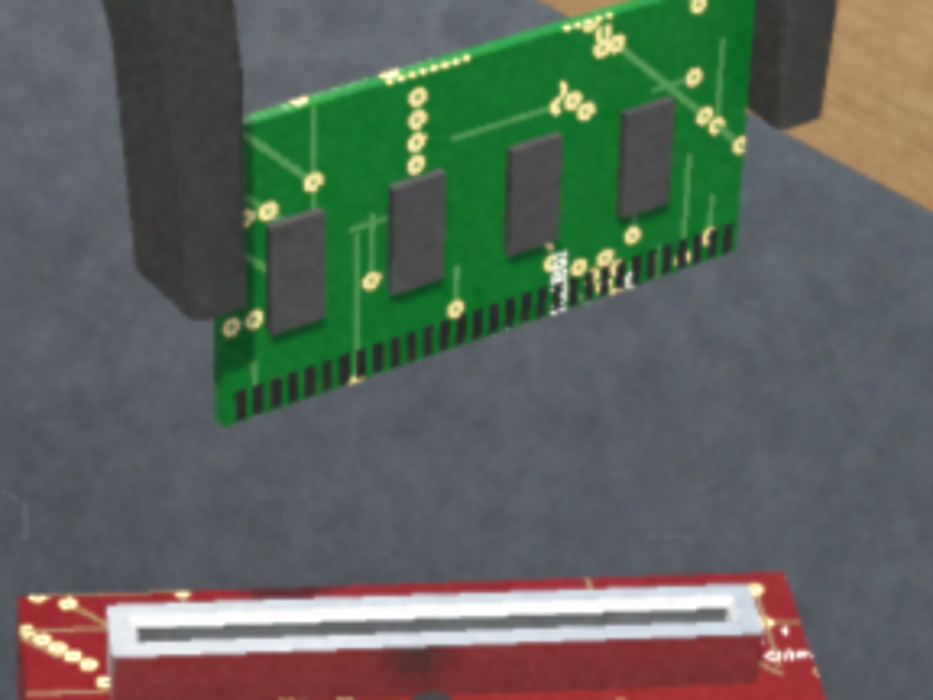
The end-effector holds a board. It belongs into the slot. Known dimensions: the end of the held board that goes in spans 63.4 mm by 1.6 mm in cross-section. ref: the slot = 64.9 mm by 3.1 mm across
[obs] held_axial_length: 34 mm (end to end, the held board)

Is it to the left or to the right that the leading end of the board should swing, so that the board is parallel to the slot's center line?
Left
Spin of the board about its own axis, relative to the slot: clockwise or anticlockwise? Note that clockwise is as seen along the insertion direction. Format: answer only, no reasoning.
Anticlockwise
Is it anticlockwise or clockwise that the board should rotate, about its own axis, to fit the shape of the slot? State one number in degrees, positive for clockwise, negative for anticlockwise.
26.0
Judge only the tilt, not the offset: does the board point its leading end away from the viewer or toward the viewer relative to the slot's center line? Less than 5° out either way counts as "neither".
neither
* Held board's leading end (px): [485, 333]
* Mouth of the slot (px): [439, 619]
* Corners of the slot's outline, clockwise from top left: [136, 621], [728, 601], [733, 618], [138, 639]
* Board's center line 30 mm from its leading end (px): [493, 79]
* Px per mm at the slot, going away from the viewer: 5.5
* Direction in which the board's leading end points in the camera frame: [-0.08, 0.79, 0.61]
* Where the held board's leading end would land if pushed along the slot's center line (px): [463, 628]
